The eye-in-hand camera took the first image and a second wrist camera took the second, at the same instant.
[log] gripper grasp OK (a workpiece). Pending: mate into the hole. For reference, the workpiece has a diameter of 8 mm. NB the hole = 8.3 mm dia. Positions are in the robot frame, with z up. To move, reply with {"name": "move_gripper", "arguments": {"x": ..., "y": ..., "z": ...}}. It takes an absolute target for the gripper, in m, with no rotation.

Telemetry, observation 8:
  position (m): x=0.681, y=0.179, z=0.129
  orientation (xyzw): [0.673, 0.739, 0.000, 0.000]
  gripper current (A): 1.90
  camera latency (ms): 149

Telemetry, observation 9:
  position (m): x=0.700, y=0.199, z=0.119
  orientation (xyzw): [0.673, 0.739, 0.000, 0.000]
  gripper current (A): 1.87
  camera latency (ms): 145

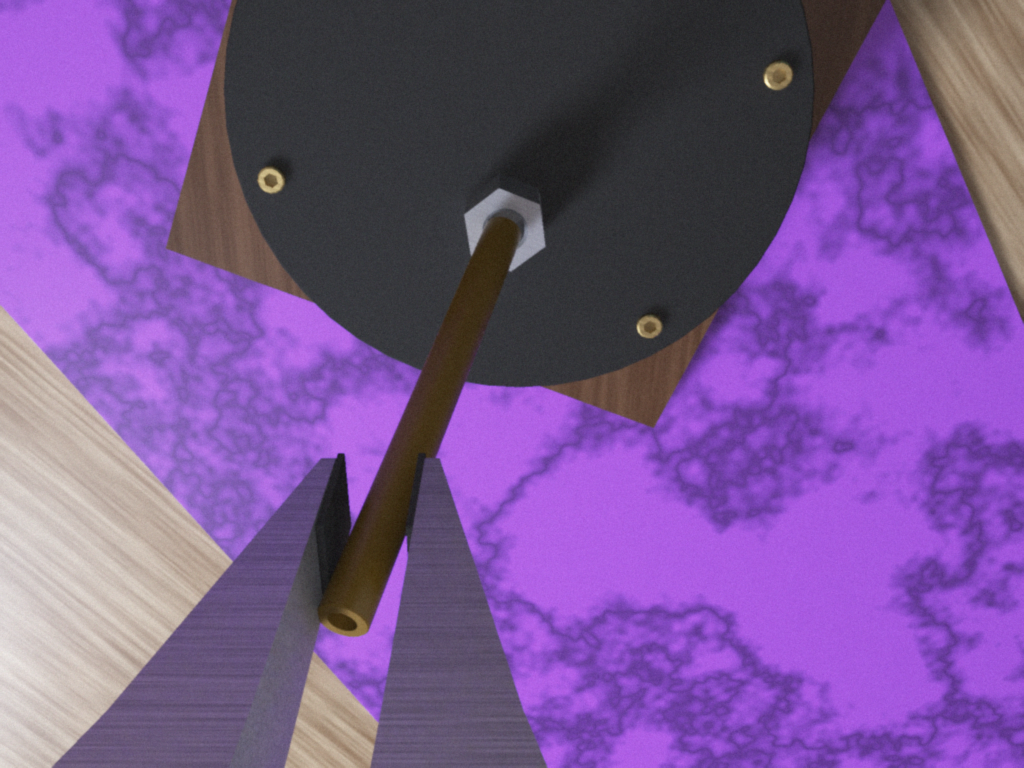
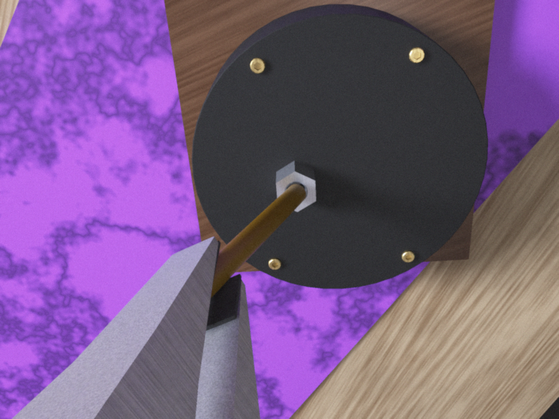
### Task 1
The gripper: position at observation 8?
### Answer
x=0.681, y=0.179, z=0.129
